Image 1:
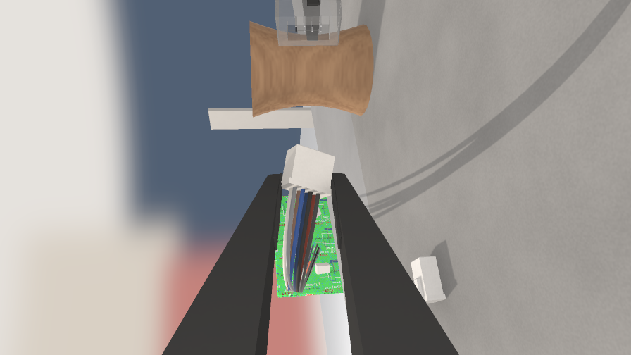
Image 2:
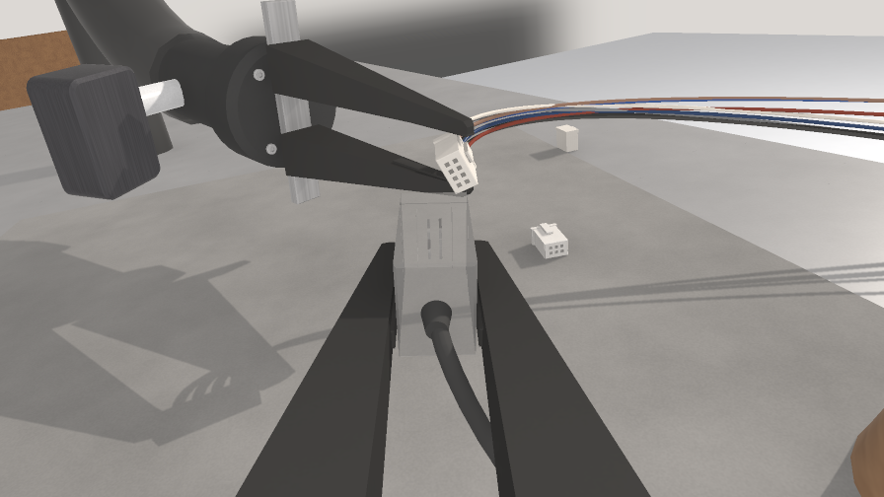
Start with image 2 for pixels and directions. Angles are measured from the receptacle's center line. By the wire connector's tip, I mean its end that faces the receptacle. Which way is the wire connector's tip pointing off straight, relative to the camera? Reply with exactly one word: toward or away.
away
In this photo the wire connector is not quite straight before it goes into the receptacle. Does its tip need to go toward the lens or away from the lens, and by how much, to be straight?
Toward the lens, 9.5°
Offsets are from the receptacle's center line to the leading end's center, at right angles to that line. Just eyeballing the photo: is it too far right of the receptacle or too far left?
It's too far right.
